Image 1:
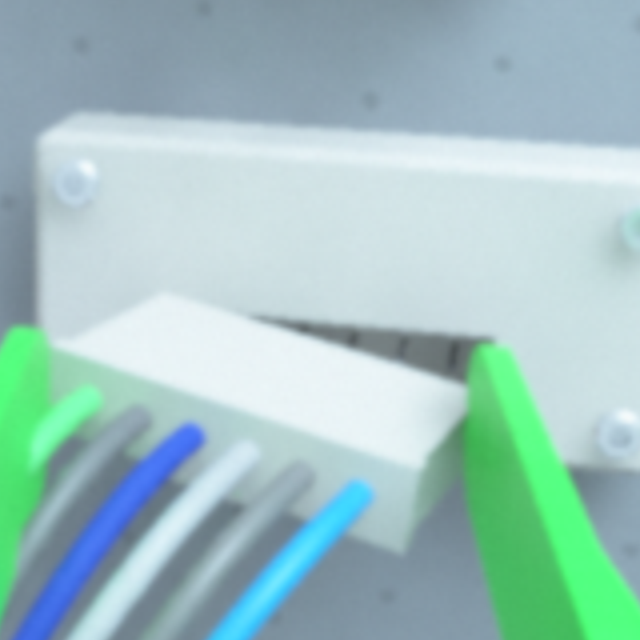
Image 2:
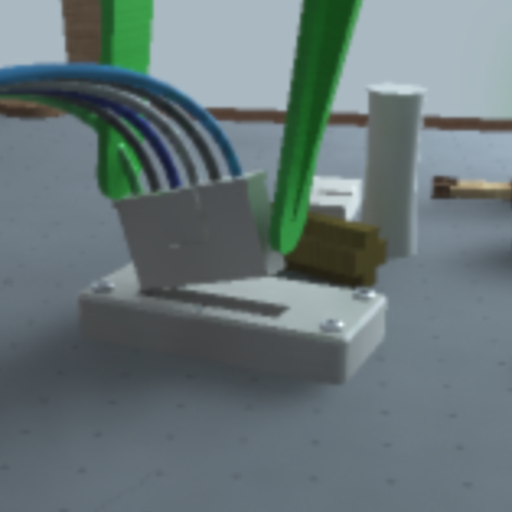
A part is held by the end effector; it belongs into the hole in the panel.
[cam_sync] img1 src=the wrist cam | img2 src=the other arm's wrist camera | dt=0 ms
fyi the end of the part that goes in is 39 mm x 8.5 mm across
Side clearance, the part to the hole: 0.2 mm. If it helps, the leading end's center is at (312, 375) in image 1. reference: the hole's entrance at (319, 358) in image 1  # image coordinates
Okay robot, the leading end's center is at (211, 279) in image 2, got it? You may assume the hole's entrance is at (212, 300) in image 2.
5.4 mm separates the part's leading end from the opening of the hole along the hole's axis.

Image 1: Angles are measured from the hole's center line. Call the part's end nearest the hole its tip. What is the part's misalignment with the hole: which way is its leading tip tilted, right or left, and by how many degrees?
Right, 15 degrees

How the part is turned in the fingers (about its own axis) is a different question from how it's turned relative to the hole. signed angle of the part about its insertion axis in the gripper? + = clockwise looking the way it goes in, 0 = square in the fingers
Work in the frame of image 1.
+7°

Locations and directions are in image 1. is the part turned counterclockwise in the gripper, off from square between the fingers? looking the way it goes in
no

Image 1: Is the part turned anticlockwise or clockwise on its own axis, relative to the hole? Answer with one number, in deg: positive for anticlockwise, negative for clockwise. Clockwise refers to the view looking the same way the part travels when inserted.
-7

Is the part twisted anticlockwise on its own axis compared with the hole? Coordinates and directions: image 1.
No

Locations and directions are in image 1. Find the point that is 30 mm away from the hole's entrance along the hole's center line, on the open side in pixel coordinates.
(278, 465)

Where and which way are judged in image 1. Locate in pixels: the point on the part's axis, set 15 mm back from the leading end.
(254, 418)

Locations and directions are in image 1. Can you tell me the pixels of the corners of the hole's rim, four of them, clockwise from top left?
(152, 306), (496, 337), (490, 412), (151, 379)

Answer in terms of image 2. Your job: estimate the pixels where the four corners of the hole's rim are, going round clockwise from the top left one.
(134, 294), (151, 283), (291, 306), (277, 318)

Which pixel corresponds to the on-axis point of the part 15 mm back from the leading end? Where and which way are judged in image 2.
(195, 219)

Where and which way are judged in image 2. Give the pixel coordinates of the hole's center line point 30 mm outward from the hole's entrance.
(208, 178)

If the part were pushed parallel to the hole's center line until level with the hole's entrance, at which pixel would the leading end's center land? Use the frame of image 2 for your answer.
(212, 300)

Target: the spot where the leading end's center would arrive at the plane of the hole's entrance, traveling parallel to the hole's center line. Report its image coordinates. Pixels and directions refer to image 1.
(319, 358)
